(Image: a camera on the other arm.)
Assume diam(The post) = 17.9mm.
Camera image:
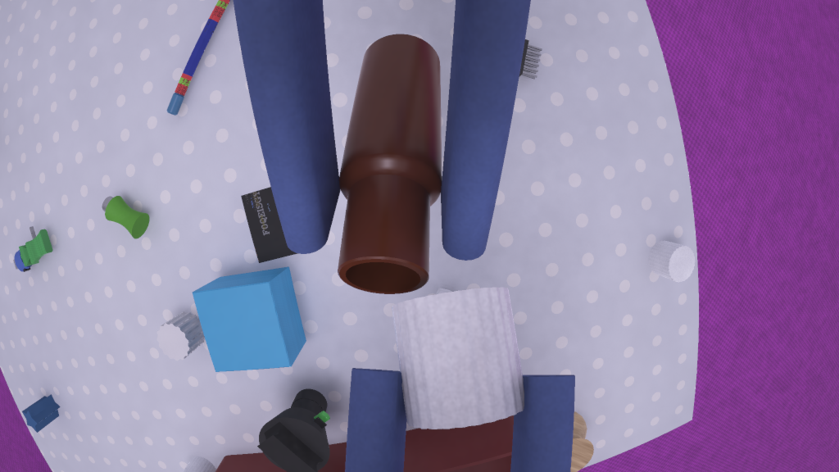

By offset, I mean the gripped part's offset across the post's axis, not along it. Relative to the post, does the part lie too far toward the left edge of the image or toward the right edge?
It lies too far toward the right edge.

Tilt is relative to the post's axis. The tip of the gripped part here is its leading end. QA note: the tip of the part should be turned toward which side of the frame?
Right

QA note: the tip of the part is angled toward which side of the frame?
Left

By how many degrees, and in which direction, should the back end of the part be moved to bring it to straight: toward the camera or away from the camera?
13°, toward the camera

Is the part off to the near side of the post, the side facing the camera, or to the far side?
far
